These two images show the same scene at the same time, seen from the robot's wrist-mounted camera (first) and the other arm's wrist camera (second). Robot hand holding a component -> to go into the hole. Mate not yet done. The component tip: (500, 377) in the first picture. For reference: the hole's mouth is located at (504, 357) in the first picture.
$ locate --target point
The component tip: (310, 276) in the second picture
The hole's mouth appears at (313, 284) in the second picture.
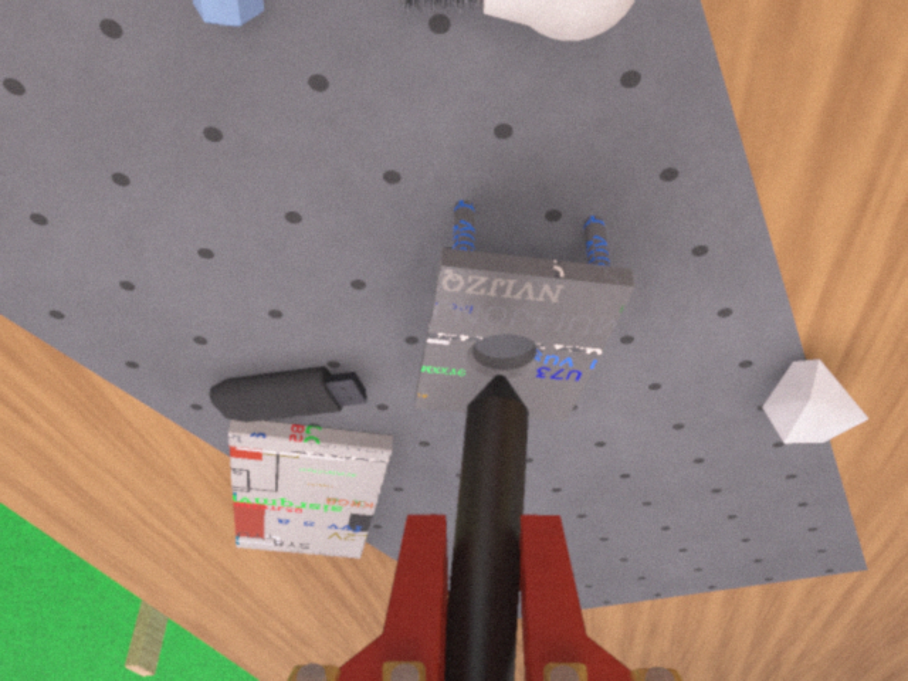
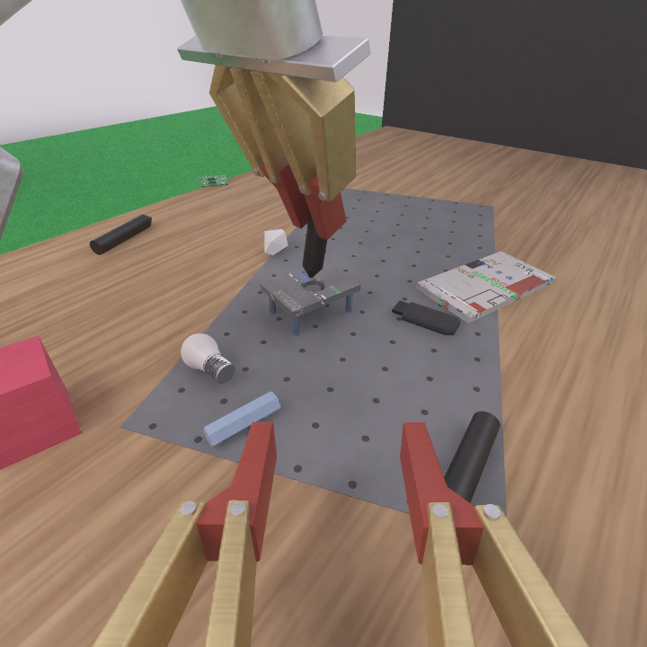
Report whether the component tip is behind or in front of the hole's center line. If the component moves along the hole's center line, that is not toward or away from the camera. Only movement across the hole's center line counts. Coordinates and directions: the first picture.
In front
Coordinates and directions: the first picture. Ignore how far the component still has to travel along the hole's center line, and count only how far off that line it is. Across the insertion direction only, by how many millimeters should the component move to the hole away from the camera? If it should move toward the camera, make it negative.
+4.1 mm
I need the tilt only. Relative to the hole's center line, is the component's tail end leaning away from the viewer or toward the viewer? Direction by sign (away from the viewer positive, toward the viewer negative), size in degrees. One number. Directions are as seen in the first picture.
5.9
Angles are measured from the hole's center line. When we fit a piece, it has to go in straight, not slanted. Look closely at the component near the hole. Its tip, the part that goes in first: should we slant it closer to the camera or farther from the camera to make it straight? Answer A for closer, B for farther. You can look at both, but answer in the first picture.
B
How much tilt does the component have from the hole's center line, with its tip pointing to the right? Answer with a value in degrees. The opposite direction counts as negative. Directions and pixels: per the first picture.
4.9
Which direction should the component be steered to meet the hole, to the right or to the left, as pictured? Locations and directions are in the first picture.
It should be steered to the right.
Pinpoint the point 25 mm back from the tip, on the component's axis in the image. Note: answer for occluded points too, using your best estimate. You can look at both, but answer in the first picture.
(492, 476)
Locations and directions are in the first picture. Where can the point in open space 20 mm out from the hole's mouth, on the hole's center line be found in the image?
(506, 426)
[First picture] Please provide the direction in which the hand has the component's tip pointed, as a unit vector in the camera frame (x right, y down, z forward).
[0.10, -0.85, 0.51]
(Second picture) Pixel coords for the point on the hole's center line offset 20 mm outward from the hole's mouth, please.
(313, 260)
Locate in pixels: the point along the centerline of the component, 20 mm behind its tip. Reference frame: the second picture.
(314, 251)
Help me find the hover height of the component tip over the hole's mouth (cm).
0.88
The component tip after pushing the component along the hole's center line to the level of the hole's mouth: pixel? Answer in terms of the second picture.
(311, 287)
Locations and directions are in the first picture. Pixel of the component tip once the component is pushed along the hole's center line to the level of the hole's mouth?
(499, 347)
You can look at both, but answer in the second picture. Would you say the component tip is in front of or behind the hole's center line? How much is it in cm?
0.38 cm in front
